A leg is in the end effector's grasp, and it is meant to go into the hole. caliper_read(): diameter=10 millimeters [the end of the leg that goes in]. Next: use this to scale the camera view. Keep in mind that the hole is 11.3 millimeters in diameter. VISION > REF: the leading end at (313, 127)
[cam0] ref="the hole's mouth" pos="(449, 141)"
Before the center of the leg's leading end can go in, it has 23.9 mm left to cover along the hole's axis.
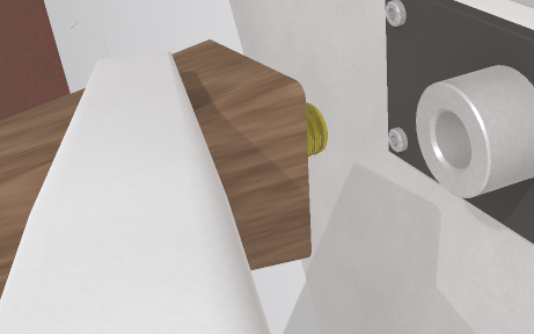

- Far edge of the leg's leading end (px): (301, 131)
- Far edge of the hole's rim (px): (434, 145)
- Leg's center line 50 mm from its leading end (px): (66, 203)
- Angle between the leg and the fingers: 65°
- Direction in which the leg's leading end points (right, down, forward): [0.90, -0.28, 0.35]
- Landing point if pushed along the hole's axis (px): (422, 95)
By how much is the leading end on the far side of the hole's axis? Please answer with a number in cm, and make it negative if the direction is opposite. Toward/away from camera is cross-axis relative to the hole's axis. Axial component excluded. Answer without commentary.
0.43
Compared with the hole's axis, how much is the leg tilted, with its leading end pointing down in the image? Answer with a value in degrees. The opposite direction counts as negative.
-1
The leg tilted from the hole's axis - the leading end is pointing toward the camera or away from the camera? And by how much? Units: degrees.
Away, 5°
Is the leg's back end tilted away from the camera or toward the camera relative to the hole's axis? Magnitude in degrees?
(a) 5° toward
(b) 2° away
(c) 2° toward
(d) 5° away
a
